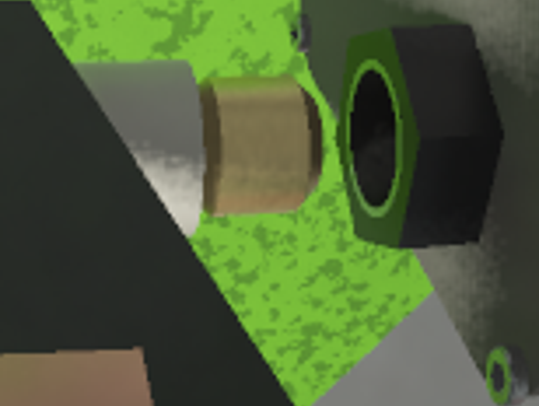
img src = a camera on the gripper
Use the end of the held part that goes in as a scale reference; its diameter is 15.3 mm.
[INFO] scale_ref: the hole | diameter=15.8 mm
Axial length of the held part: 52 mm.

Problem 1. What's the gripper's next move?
It's lined up and straight, so guide it straight in.
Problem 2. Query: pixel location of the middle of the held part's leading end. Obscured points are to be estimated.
[309, 142]
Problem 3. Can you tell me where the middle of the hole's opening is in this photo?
[372, 138]
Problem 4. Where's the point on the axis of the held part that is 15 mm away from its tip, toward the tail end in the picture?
[177, 148]
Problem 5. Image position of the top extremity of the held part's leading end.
[307, 94]
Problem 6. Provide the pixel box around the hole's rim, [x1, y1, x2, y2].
[350, 68, 398, 208]
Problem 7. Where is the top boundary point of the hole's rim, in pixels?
[369, 68]
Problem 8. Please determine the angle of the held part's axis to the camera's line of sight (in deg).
73 degrees
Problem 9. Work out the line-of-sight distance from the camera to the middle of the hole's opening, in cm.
12.7 cm
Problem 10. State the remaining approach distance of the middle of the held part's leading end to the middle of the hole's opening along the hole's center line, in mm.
7.6 mm
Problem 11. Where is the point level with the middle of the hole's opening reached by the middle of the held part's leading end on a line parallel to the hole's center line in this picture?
[373, 139]
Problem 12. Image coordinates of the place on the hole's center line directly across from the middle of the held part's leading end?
[309, 141]
